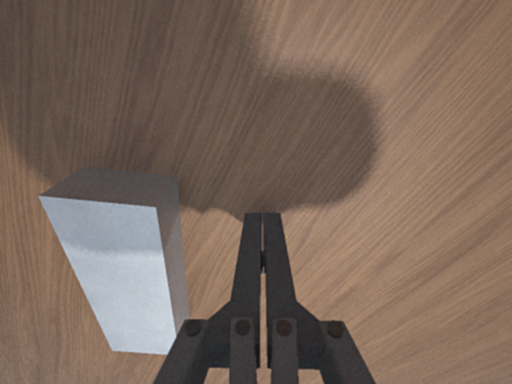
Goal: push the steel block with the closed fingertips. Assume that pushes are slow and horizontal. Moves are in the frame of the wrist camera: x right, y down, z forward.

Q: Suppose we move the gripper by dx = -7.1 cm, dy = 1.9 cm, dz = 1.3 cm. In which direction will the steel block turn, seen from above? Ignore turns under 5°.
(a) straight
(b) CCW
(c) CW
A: b

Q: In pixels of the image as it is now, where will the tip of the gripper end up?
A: (145, 252)

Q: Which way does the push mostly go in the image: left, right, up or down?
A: left

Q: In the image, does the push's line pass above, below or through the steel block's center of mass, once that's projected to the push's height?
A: Above it

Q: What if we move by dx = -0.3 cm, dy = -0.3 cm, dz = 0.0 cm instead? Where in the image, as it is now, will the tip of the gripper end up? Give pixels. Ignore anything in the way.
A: (257, 219)

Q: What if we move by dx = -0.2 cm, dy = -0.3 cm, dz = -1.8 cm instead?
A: (258, 224)

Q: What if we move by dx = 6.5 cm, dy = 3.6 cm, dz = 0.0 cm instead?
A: (381, 290)
